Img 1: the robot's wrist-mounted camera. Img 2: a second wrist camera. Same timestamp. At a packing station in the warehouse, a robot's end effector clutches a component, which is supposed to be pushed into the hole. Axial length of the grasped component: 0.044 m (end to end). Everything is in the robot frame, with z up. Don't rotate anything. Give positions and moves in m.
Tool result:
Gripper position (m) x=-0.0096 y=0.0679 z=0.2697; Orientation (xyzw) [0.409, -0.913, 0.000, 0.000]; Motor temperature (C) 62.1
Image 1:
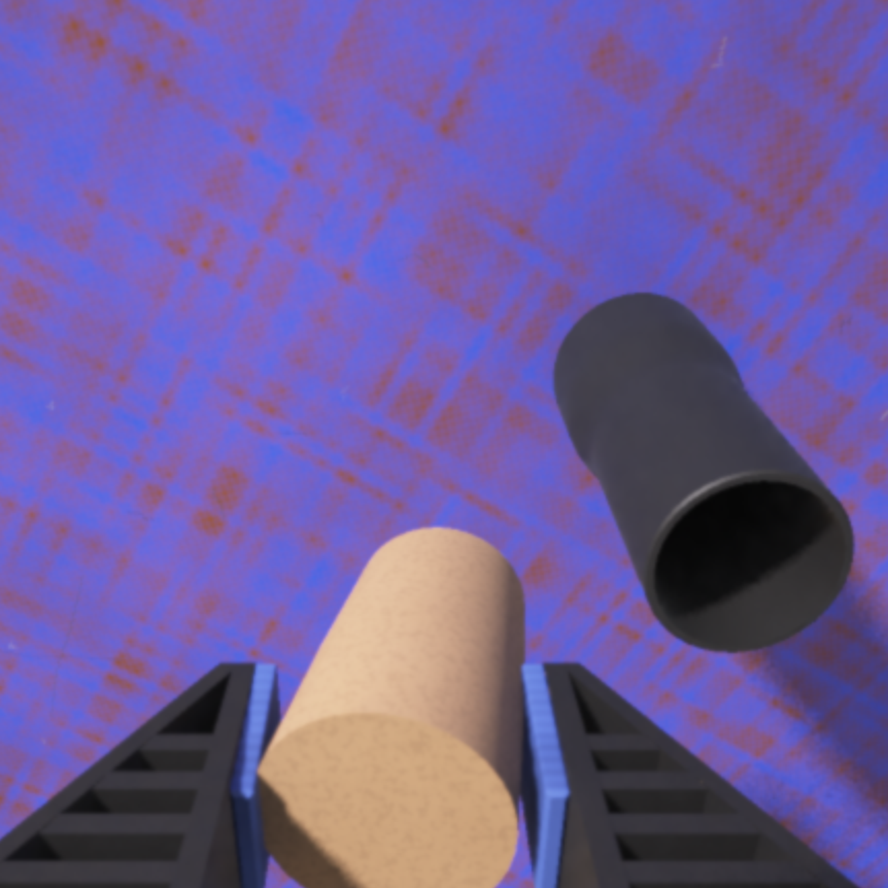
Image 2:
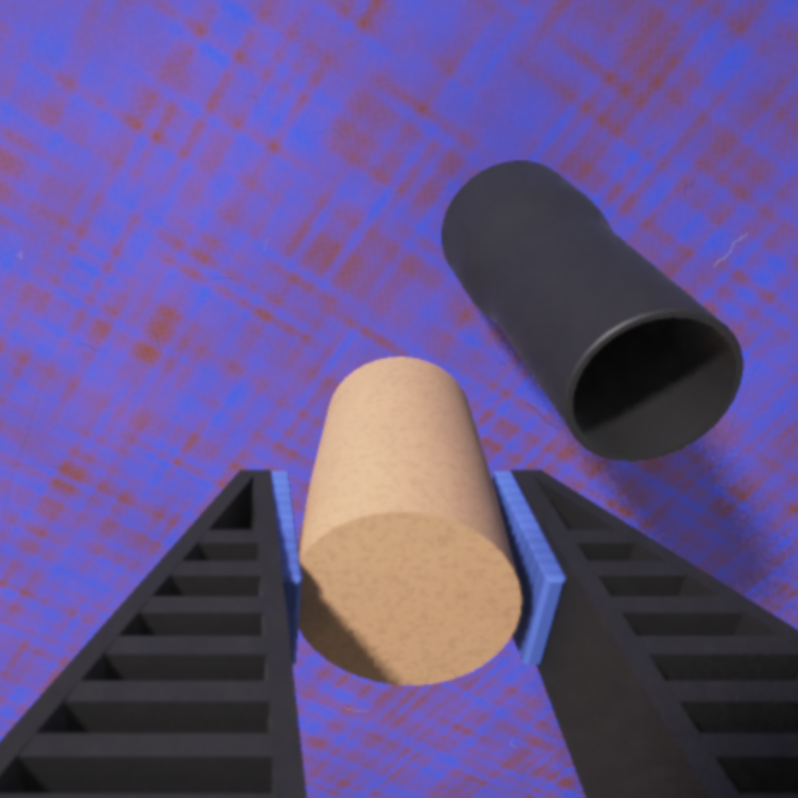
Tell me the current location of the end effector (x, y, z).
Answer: x=-0.0096 y=0.0679 z=0.2697

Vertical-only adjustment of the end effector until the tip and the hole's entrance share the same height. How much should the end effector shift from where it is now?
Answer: x=0.0000 y=0.0000 z=-0.0042

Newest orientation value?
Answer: [0.409, -0.913, 0.000, 0.000]
